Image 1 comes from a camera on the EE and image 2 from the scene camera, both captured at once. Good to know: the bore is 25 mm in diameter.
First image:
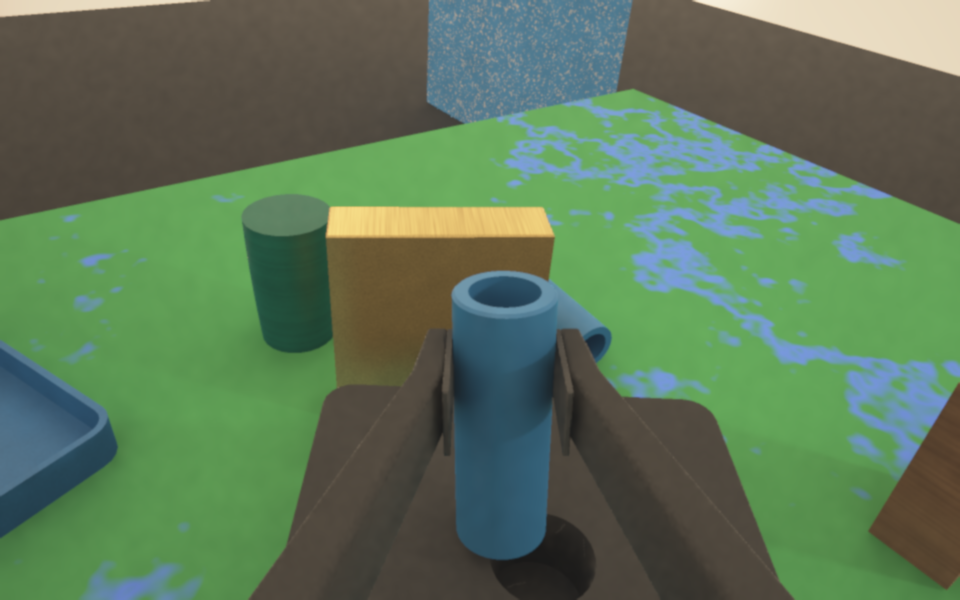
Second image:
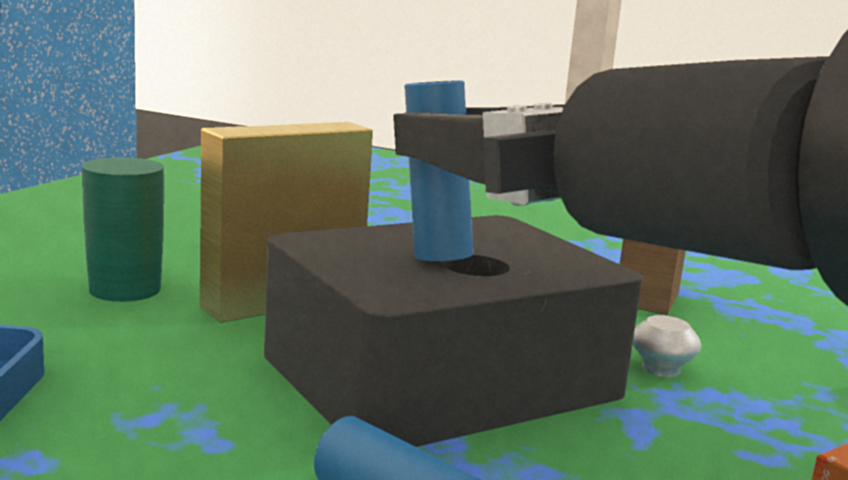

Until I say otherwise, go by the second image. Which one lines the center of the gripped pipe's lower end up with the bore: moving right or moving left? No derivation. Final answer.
right
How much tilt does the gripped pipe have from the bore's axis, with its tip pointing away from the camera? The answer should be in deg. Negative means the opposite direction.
-5
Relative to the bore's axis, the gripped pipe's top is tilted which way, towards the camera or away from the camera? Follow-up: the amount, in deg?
away, 5°
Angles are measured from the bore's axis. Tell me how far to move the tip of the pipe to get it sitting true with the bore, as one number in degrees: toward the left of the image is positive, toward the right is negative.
8°
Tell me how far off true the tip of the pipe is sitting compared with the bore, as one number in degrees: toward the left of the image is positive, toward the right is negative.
-8°
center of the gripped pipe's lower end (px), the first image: [500, 525]
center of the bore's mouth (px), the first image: [542, 557]
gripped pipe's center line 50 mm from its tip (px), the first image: [504, 341]
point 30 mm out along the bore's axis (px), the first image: [559, 469]
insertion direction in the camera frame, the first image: [-0.06, 0.82, 0.57]
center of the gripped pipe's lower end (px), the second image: [444, 254]
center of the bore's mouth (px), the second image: [475, 265]
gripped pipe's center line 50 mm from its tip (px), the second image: [436, 114]
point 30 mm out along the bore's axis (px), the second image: [483, 183]
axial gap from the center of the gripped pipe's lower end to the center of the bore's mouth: 0.29 cm
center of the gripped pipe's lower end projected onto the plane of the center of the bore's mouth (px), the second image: [443, 262]
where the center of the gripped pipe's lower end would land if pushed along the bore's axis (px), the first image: [499, 532]
